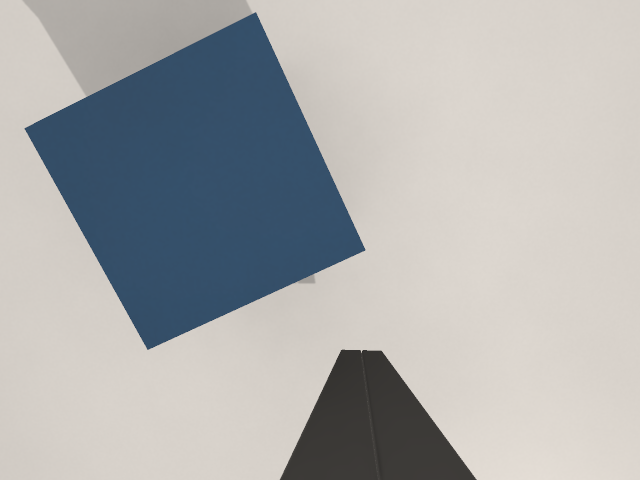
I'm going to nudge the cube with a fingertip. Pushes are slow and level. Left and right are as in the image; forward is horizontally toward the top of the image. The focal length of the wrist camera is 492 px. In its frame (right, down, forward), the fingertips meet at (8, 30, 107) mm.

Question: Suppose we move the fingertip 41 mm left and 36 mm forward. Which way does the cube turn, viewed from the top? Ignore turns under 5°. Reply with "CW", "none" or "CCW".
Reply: CW
